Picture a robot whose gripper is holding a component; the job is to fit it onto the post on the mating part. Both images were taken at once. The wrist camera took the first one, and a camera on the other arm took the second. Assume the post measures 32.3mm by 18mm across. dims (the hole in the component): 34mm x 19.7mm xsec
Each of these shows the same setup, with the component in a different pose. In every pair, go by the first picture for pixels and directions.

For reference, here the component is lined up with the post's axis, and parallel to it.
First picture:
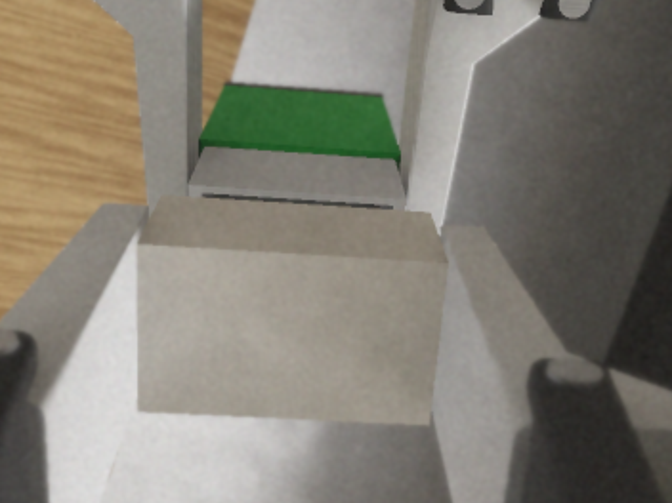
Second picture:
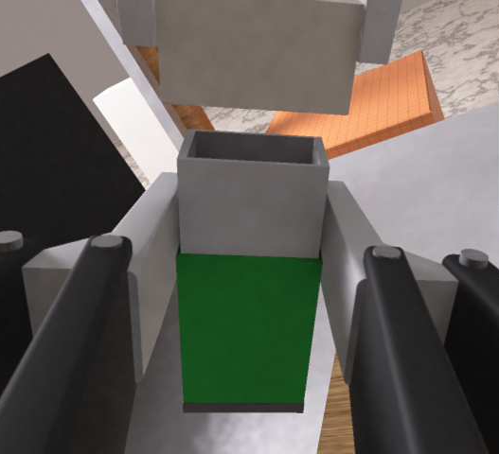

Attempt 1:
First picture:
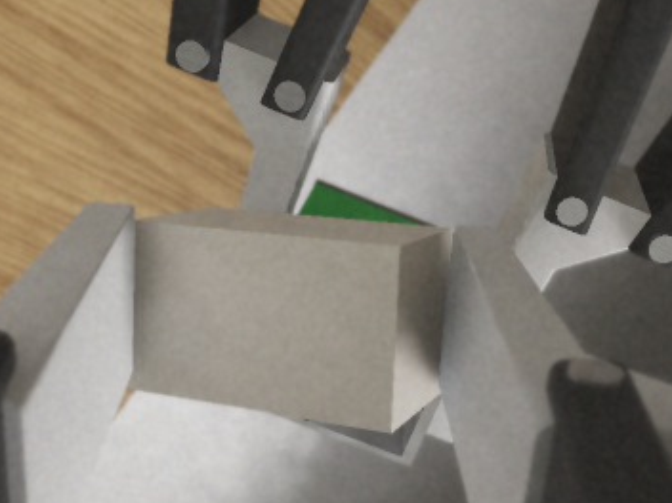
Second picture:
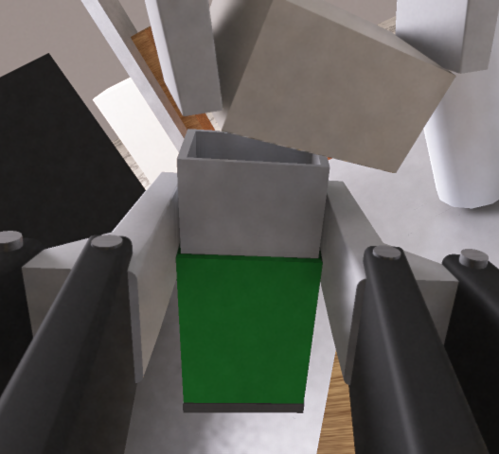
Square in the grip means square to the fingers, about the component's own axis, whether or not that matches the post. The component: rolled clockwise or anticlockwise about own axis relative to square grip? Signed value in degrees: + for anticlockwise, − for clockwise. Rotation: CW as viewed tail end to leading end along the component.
2.0
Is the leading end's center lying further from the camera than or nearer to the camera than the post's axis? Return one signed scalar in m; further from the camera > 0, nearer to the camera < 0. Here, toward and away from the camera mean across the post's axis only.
-0.0181
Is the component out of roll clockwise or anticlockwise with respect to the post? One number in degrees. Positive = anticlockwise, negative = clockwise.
21.1
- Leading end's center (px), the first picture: (325, 295)
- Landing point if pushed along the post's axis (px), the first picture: (334, 269)

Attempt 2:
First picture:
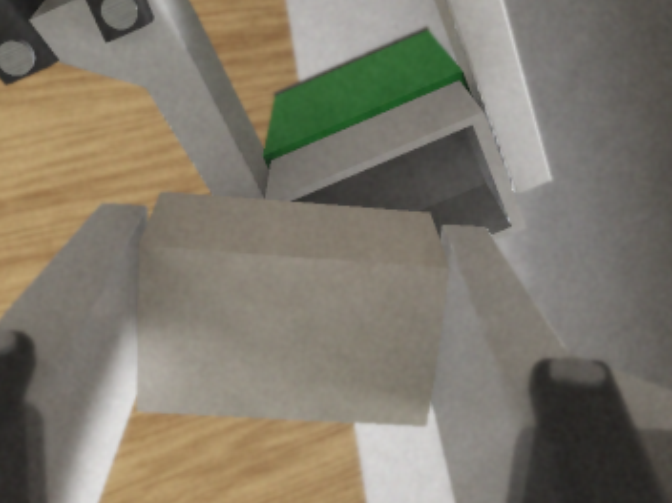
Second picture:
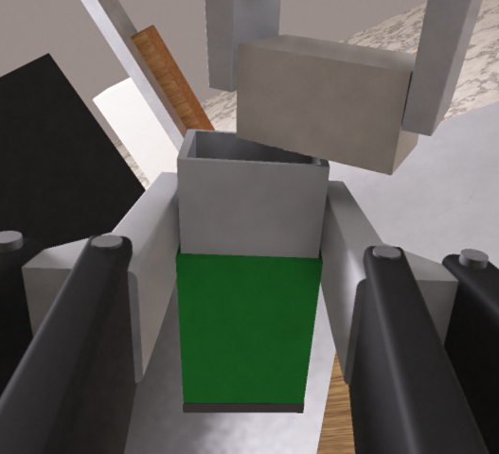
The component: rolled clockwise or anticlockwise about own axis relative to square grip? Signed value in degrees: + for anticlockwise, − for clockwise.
-1.3
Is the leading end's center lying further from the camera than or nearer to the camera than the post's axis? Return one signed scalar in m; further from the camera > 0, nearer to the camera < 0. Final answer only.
0.0070
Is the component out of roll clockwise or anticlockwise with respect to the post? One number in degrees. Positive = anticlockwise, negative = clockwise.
-28.8
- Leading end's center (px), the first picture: (291, 275)
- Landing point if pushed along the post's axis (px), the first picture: (291, 272)

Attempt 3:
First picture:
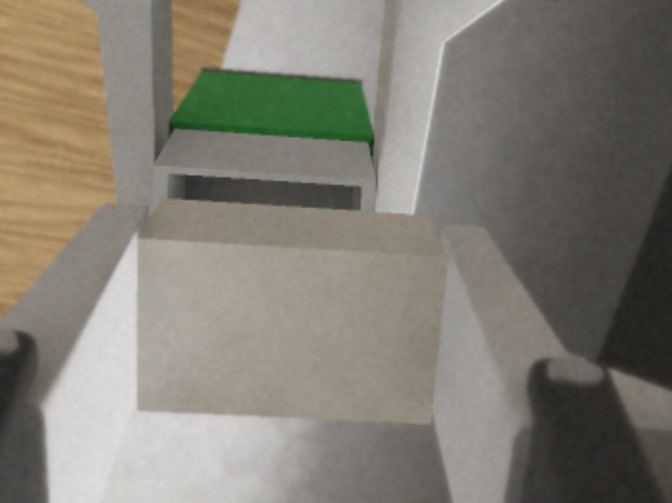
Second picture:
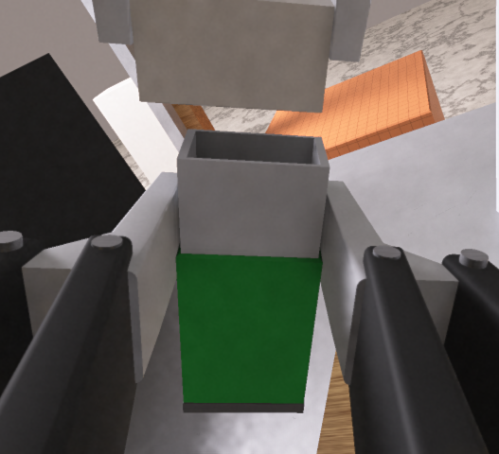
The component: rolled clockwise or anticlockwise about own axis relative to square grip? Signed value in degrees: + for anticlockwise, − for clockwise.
0.0
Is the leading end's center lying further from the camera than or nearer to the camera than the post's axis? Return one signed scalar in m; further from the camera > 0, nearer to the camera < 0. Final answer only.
0.0031
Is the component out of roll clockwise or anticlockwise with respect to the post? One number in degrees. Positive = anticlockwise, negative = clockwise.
0.0
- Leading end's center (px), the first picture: (292, 282)
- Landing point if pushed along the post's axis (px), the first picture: (294, 254)

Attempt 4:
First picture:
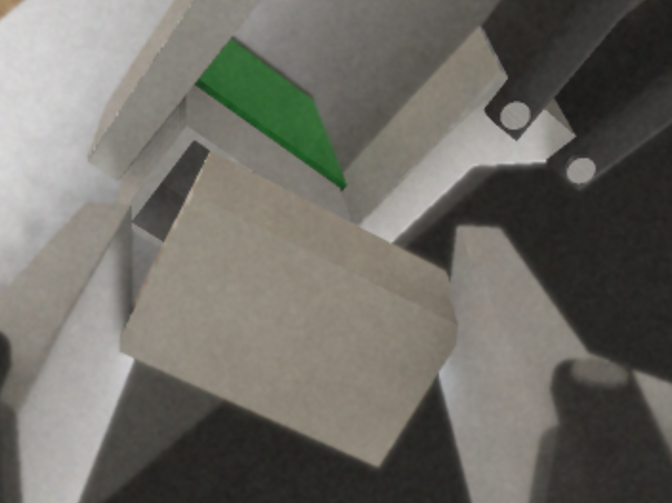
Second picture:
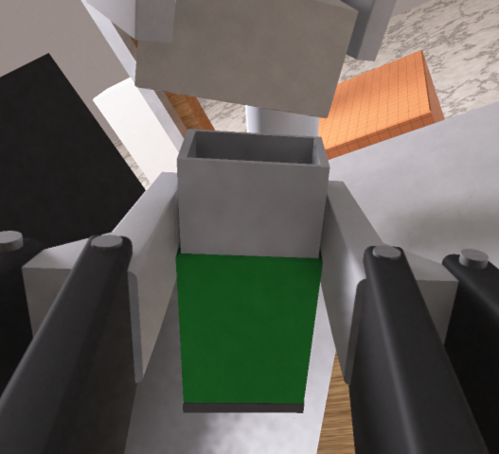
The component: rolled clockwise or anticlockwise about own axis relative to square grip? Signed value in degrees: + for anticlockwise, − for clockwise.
-24.3
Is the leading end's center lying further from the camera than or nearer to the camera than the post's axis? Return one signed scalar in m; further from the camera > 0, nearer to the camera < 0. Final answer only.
0.0016
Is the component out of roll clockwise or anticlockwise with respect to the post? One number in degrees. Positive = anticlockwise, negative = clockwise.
10.1
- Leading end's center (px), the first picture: (294, 278)
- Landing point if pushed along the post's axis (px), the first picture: (285, 235)
